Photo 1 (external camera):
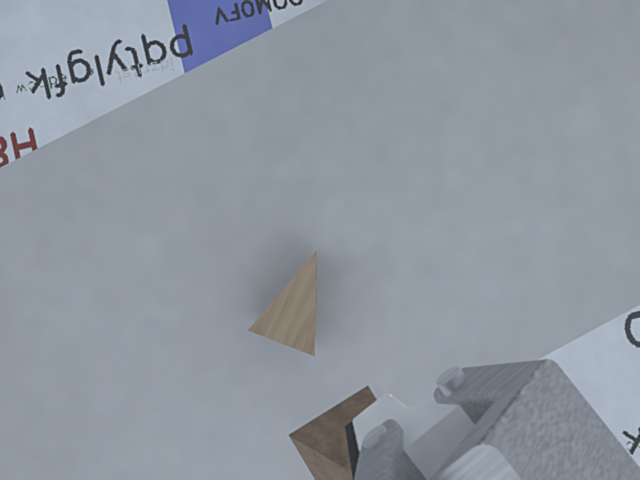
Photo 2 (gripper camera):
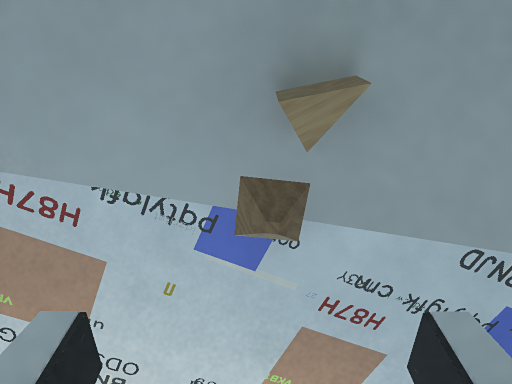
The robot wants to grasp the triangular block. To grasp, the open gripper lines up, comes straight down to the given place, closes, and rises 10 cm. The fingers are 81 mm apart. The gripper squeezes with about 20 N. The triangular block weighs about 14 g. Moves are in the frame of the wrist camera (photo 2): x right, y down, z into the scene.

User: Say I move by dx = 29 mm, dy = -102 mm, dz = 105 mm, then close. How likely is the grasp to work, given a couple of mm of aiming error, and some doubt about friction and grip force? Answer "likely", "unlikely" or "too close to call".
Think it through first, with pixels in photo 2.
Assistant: Open fingertips: (235, 78) and (378, 78)
Their height above the table: 12 mm
Way in: clear.
The fingers overlap it by 19 mm from their tips.
Width at the pads: 20 mm
Once gripped, the pads press on it about 20° from head-on.
Weight: about 14 g
Center of mass: (314, 107), 12 mm horizontally from the middle of where it's gripped
The pads can hold that.
Answer: likely

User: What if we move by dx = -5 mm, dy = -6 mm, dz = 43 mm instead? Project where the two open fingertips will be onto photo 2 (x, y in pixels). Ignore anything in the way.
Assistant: (136, 276) and (348, 276)

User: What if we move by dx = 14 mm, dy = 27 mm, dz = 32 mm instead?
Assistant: (180, 376) and (412, 376)

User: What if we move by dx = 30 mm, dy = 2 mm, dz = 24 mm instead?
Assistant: (221, 314) and (469, 314)

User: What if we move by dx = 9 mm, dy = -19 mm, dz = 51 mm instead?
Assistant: (178, 236) and (378, 237)

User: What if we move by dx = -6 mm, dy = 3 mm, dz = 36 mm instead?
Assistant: (127, 305) and (351, 306)

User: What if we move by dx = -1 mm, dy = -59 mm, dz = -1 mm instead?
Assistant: (92, 107) and (413, 108)

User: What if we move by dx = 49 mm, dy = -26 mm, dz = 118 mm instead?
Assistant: (269, 211) and (403, 212)
